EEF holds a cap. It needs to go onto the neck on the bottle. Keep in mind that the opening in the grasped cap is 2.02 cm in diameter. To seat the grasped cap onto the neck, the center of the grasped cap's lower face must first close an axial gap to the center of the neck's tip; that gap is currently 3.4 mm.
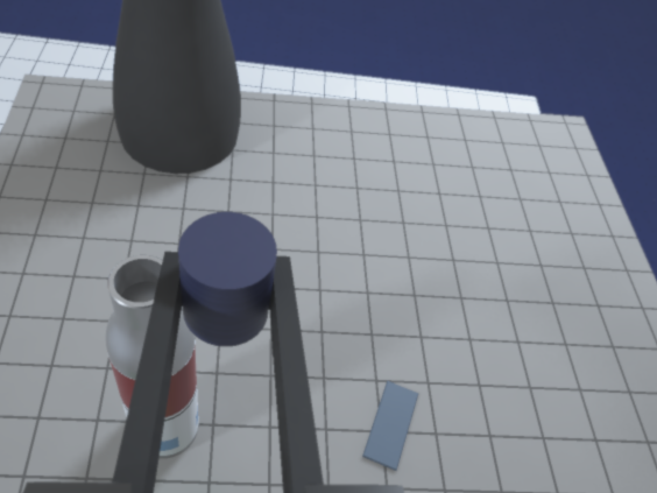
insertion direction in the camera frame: [-0.09, 0.58, 0.81]
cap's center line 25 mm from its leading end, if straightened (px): (227, 256)
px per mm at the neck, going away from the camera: 2.8
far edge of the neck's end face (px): (140, 254)
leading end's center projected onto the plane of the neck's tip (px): (225, 316)
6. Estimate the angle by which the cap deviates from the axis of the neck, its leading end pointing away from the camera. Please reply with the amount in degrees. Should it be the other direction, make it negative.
0
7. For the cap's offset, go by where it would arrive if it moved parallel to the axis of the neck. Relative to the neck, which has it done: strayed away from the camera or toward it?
toward
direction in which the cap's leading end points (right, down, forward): [-0.09, 0.58, 0.81]
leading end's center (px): (225, 309)
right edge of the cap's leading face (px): (267, 306)
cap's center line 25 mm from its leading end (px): (227, 256)
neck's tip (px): (141, 280)
